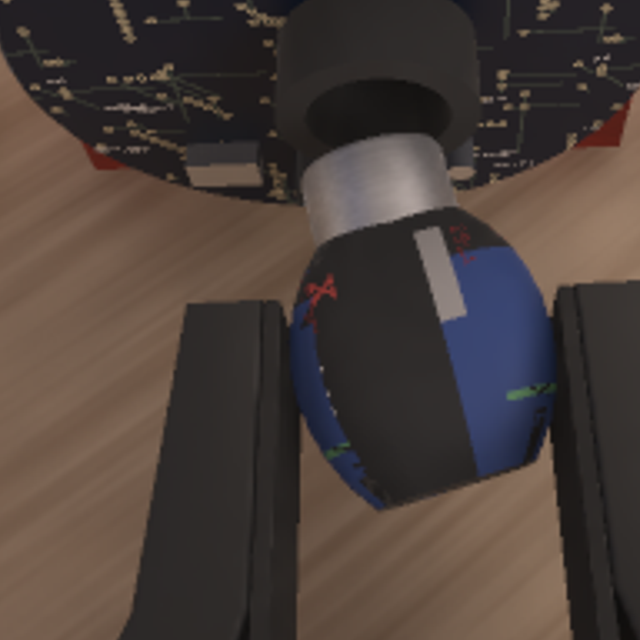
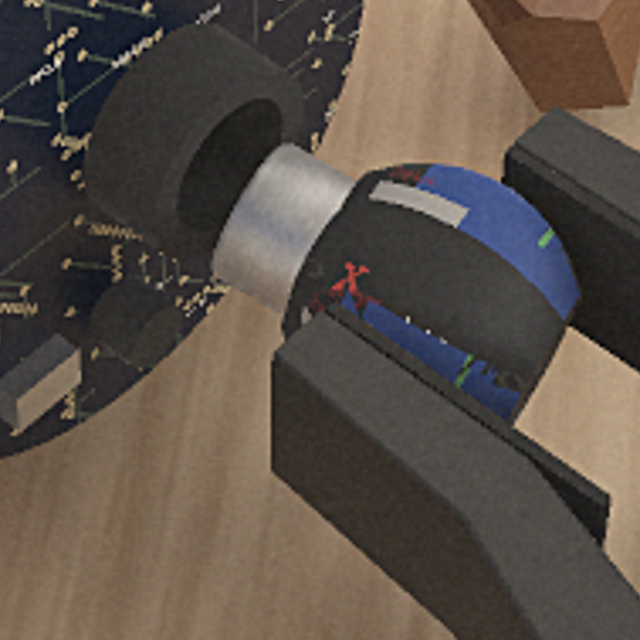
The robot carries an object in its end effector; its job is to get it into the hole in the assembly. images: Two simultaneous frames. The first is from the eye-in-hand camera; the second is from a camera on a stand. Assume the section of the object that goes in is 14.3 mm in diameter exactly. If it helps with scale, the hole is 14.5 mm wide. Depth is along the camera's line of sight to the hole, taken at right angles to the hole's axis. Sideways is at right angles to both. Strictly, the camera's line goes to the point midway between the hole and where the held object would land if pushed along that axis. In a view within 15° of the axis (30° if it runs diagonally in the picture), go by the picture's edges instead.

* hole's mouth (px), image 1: [379, 118]
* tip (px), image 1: [370, 161]
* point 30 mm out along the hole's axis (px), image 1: [385, 427]
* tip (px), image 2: [249, 208]
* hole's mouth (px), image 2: [230, 165]
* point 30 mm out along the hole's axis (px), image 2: [477, 337]
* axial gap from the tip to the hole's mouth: 3.4 mm
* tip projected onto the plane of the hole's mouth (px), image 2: [223, 189]
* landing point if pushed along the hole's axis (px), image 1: [369, 132]
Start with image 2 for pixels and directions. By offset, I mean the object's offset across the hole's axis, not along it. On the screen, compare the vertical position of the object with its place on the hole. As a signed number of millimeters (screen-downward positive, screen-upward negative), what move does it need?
-2.2 mm
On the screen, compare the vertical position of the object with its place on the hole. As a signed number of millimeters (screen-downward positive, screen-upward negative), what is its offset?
+2.2 mm
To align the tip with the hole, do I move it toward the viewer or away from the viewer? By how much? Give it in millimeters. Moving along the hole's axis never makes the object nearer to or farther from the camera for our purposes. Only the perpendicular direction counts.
toward, 1.5 mm
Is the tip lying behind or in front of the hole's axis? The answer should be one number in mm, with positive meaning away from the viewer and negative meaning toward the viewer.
1.5
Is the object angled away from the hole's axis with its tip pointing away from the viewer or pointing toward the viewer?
toward
